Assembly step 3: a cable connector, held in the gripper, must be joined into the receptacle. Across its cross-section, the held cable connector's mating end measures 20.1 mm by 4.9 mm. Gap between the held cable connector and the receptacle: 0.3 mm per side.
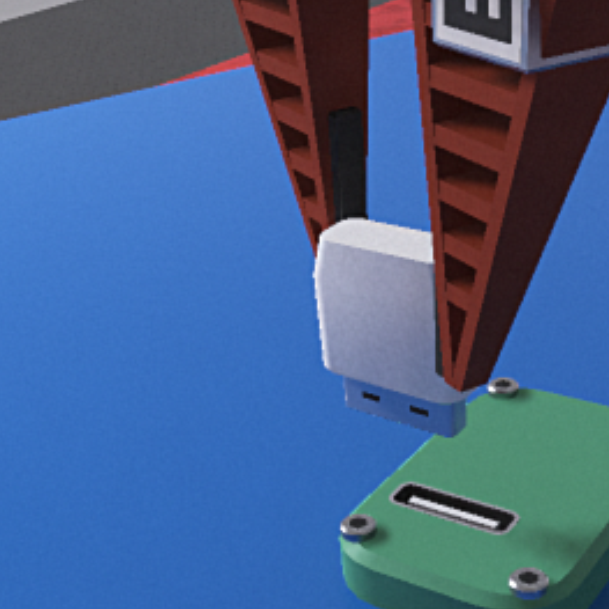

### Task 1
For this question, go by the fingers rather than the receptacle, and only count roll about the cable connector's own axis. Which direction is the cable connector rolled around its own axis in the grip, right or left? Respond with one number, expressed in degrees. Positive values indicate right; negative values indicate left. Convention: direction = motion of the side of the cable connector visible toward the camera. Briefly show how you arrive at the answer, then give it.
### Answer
Across its leading end, its midline runs from [352, 399] to [461, 432]
Square in the fingers, that would run from [372, 389] to [441, 444]
So it's rolled about 24° right
Final answer: 24
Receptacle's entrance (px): [452, 507]
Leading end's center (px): [405, 415]
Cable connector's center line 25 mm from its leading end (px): [395, 263]
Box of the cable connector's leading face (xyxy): [346, 394, 466, 437]
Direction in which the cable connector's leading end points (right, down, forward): [0.09, 0.79, 0.60]
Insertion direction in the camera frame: [0.07, 0.81, 0.59]
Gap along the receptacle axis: 18.4 mm
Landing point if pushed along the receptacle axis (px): [410, 513]
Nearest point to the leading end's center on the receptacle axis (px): [450, 409]
